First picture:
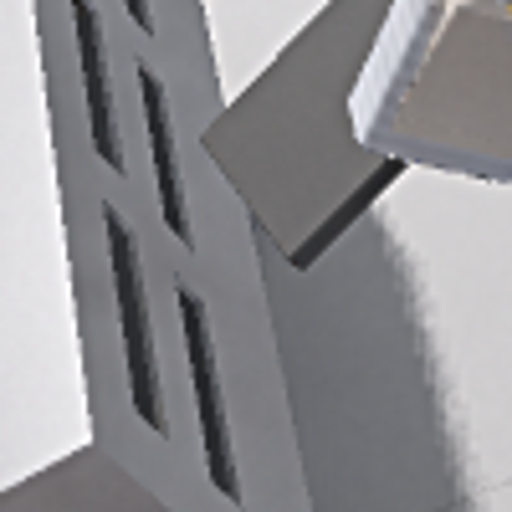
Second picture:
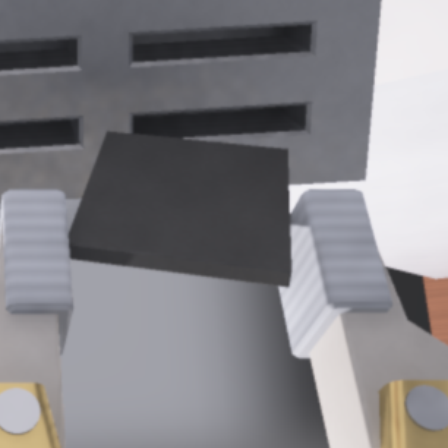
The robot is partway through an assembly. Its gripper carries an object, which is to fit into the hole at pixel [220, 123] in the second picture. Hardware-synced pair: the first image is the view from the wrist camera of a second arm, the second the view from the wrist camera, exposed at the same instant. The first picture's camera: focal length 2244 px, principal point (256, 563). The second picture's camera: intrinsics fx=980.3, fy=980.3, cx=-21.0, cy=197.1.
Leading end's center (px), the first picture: (247, 202)
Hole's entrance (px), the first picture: (134, 315)
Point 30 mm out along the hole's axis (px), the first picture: (425, 149)
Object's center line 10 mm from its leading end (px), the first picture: (326, 121)
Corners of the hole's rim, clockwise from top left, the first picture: (106, 205), (131, 230), (164, 433), (138, 409)
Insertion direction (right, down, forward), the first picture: [-0.84, 0.43, 0.34]
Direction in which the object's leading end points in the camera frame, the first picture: [-0.70, 0.68, 0.21]
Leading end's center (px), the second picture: (195, 146)
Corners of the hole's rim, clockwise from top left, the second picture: (133, 116), (308, 105), (306, 131), (133, 142)
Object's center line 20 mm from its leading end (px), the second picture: (183, 214)
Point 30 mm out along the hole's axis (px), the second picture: (285, 193)
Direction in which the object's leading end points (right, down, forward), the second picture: [0.26, -0.44, 0.86]
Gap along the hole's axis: 12.6 mm
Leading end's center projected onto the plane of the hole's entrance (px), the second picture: (174, 120)
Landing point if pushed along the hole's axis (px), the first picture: (132, 269)

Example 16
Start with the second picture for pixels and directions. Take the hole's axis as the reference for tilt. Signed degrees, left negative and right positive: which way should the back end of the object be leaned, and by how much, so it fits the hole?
+17°

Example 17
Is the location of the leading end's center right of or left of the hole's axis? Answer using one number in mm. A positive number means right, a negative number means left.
-6.8

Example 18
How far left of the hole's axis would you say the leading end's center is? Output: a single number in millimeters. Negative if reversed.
6.8

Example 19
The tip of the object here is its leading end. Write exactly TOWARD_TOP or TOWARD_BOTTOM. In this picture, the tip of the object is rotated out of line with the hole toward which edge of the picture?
TOWARD_TOP

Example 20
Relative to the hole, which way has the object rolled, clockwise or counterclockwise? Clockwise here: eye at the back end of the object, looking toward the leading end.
Clockwise

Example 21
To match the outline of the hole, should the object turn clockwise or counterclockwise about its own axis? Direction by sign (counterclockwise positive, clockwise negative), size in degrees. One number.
4
